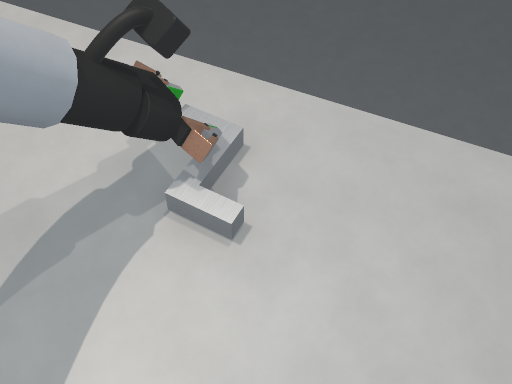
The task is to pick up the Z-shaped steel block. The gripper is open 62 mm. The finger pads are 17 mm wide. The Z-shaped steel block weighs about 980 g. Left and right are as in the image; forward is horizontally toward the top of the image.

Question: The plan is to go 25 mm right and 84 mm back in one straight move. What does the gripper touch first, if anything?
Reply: Nothing
